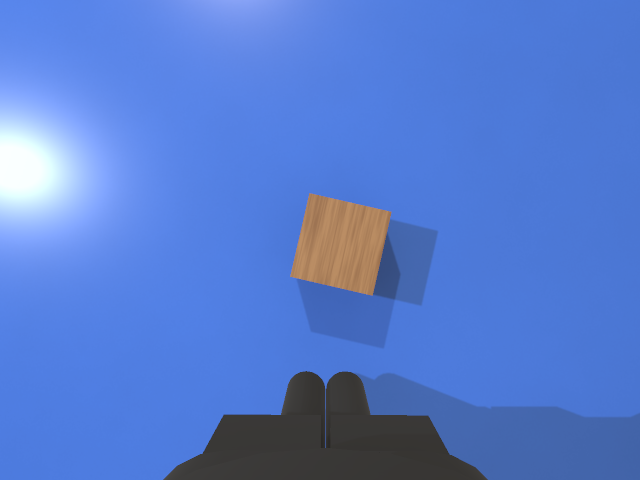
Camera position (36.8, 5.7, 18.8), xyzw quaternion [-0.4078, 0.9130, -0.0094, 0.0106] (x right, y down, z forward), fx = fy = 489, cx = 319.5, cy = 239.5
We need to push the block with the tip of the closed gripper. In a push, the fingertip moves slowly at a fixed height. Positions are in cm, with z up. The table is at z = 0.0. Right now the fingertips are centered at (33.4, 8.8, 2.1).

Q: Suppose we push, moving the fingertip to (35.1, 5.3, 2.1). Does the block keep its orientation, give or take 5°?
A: No
